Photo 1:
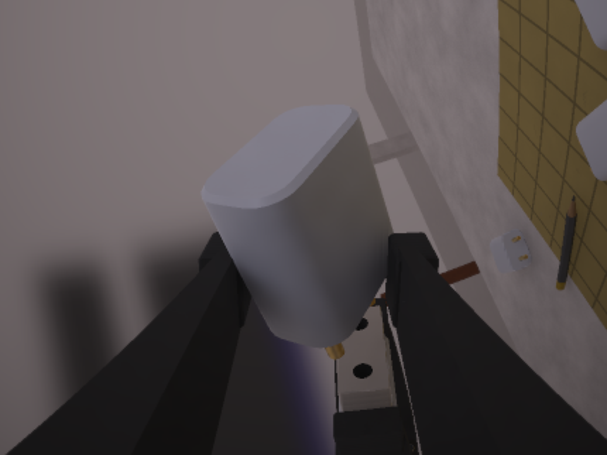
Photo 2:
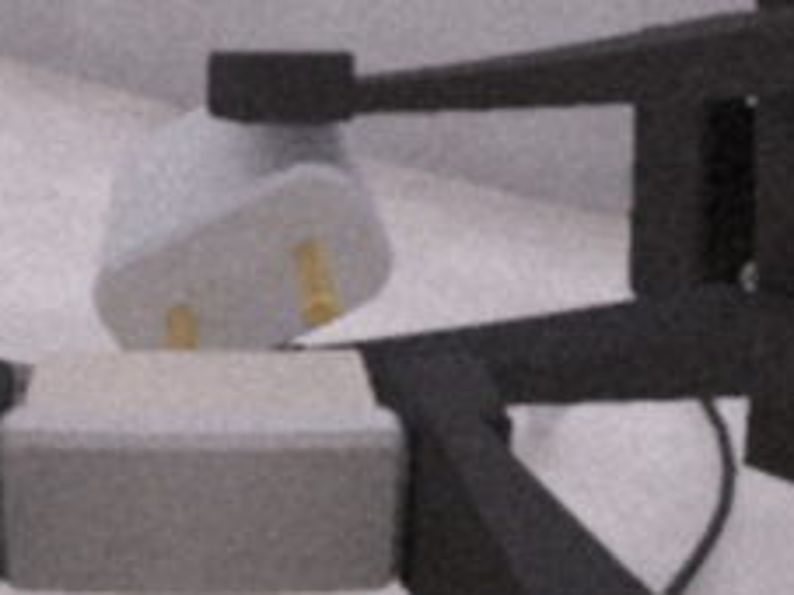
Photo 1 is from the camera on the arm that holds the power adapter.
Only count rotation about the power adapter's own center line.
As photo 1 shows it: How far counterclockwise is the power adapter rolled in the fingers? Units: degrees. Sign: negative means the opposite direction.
-30
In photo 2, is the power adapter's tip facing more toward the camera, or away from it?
Toward
